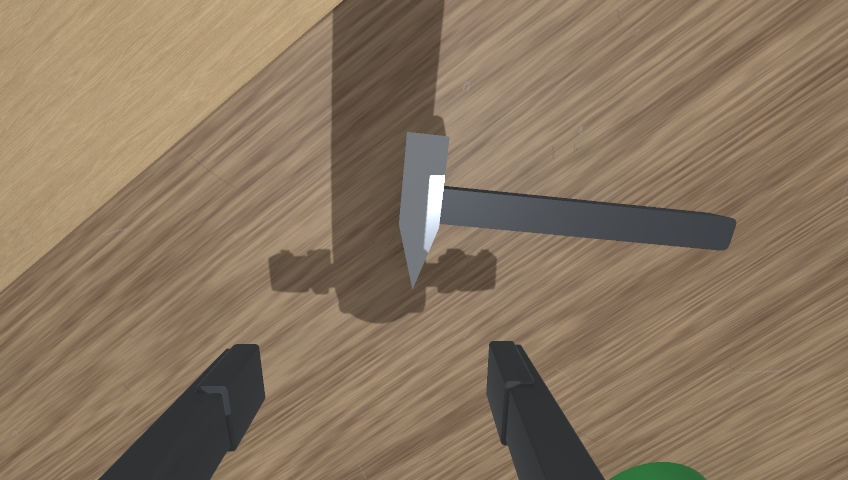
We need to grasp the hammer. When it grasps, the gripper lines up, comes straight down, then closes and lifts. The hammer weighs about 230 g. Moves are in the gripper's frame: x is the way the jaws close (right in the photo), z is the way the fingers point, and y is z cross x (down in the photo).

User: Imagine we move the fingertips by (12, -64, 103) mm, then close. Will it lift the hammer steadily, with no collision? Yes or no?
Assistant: Yes

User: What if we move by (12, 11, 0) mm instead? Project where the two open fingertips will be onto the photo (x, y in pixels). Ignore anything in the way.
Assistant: (308, 404) and (524, 400)

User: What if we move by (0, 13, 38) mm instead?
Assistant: (305, 342) and (466, 340)

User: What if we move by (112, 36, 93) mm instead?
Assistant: (536, 323) and (645, 322)

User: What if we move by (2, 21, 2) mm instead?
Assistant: (279, 428) and (487, 423)

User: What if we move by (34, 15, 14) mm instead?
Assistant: (388, 384) and (575, 381)

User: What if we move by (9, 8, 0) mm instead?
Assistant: (298, 395) and (516, 391)

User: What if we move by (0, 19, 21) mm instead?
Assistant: (293, 382) and (472, 379)
